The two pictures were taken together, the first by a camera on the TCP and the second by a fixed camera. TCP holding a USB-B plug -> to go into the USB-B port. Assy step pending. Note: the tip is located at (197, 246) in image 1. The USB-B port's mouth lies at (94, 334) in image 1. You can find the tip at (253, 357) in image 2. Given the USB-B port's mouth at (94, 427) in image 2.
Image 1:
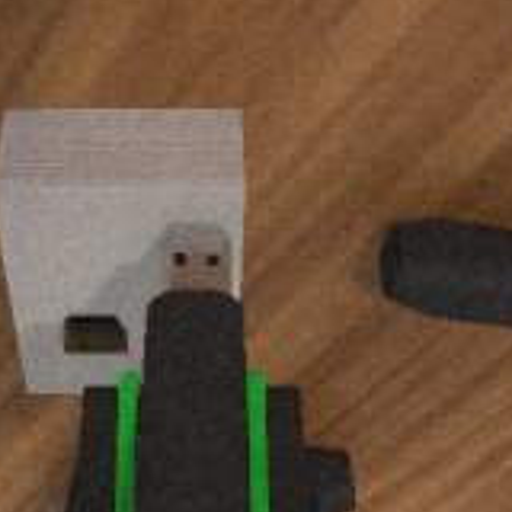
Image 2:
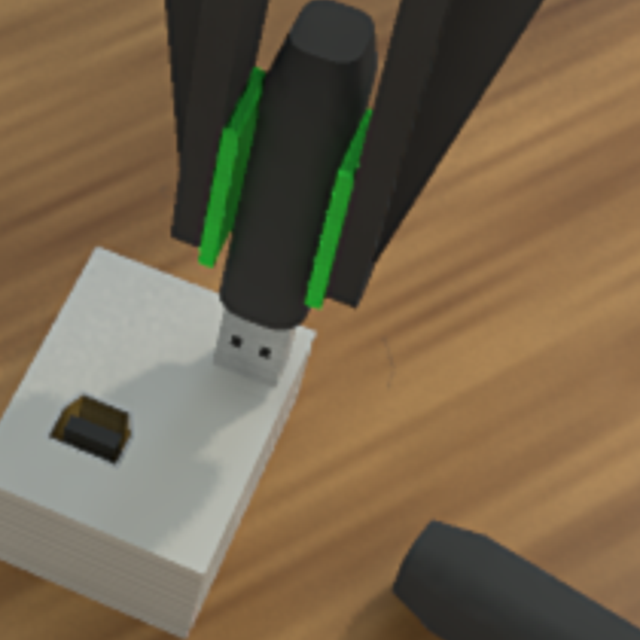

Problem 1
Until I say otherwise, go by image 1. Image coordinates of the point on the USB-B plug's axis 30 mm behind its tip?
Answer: (192, 463)

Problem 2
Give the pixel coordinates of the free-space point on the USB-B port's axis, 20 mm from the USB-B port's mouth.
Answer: (84, 465)

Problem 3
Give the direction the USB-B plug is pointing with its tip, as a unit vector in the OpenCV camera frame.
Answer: [0.02, -0.69, 0.72]

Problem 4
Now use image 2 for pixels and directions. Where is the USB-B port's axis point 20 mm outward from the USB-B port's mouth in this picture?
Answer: (116, 319)

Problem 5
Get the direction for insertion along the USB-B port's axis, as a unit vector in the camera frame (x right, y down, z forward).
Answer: [-0.03, 0.69, 0.72]

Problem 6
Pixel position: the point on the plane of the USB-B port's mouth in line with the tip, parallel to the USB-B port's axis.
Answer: (251, 363)

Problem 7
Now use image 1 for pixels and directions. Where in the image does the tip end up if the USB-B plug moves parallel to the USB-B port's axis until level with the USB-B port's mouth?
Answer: (197, 238)

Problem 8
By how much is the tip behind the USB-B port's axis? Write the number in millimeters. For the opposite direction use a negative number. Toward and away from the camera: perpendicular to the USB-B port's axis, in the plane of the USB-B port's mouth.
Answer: -18

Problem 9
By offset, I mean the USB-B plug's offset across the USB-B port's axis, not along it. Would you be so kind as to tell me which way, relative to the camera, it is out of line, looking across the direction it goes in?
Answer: Toward the camera

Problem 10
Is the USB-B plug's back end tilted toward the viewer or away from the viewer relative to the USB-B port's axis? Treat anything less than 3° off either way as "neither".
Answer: neither

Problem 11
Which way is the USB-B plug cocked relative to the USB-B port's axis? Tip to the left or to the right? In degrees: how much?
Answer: Right, 1.2°

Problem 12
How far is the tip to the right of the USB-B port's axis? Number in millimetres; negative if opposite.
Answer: 12
